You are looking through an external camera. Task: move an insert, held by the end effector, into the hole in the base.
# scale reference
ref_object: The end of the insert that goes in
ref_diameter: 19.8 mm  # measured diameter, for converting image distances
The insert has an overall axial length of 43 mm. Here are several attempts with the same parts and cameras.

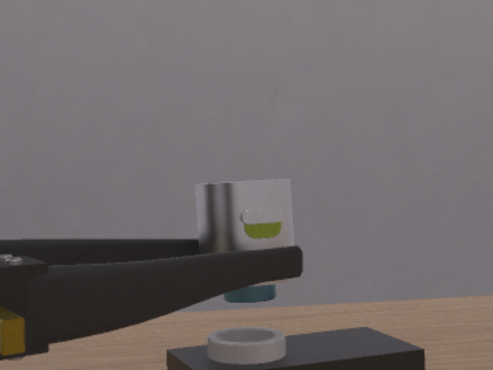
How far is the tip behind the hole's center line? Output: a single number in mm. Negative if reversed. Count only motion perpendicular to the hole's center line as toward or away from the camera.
3.6
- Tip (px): (250, 299)

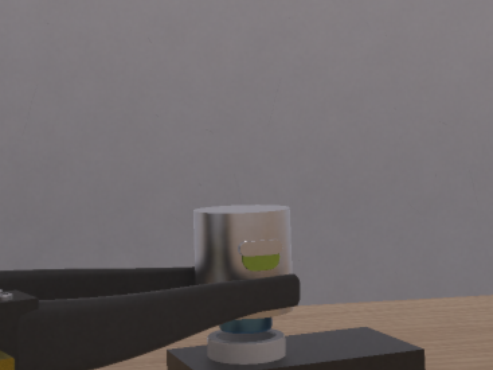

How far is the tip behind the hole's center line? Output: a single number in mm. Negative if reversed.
0.0
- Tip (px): (245, 328)

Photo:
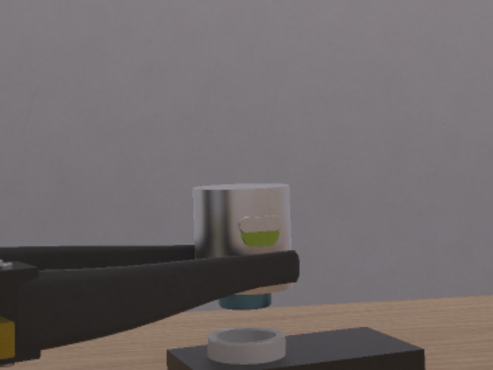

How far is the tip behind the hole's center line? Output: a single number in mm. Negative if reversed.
0.3
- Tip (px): (245, 305)

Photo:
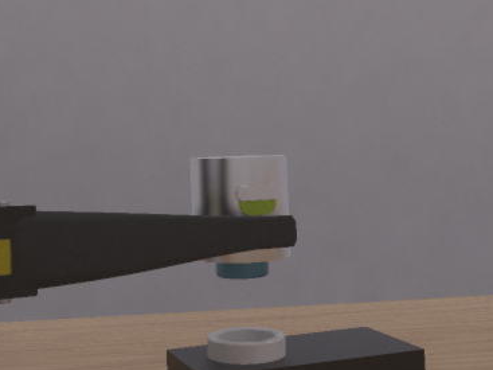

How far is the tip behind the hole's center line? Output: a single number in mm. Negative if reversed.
0.4
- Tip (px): (242, 275)

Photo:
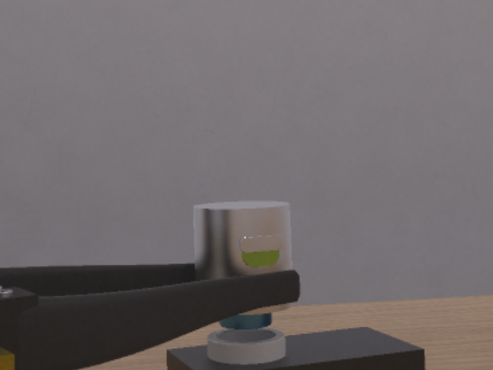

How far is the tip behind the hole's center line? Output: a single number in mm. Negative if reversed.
0.2
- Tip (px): (245, 323)

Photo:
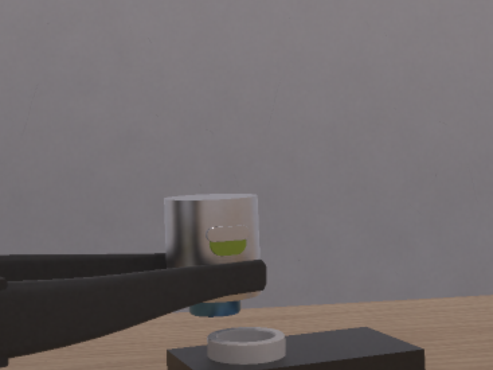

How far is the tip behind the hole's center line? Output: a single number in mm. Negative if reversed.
9.9
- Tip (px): (215, 312)

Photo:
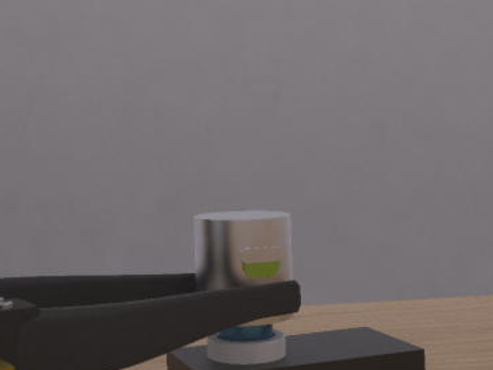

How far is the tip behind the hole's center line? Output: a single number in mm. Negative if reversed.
0.3
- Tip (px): (246, 334)

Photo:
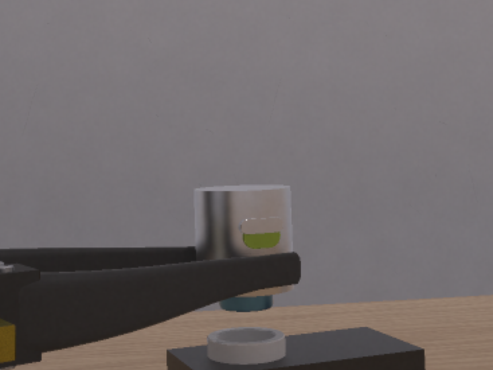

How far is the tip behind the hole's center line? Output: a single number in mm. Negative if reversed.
-0.3
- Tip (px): (246, 306)
